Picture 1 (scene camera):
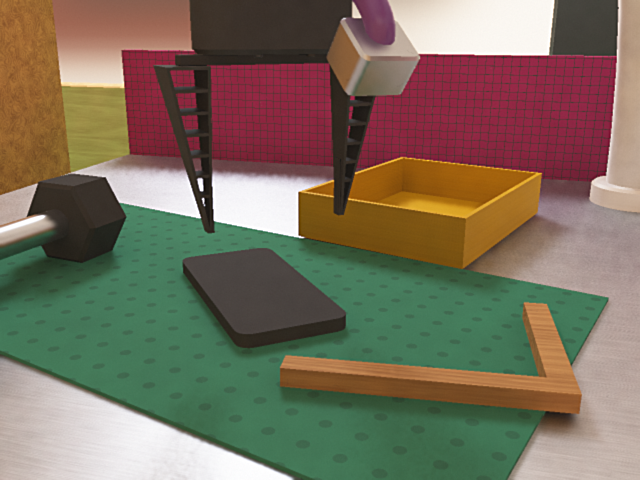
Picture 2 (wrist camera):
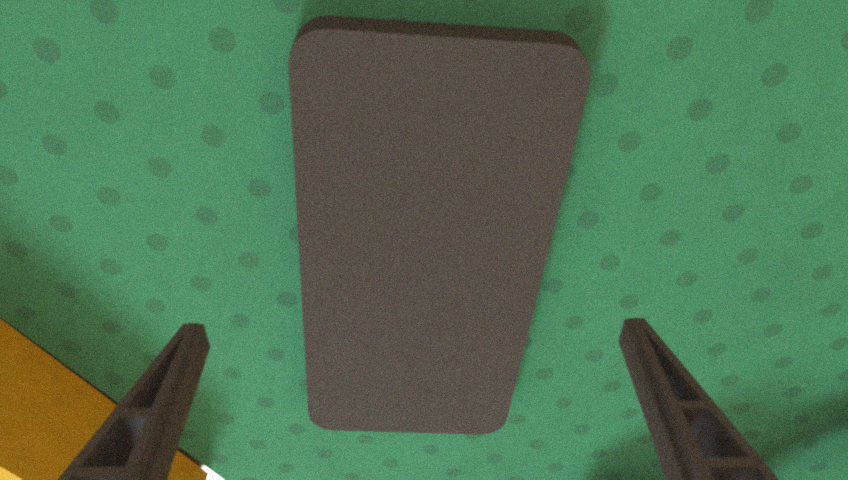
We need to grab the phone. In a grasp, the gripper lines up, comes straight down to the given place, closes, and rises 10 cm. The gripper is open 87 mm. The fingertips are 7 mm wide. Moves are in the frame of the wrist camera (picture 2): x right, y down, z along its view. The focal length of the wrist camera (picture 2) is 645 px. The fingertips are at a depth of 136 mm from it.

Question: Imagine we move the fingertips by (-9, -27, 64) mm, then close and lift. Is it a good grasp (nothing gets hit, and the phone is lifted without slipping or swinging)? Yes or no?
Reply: No

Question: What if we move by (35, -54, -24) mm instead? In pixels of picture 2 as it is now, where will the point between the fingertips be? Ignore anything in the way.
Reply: (611, 43)

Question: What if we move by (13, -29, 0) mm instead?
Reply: (476, 196)
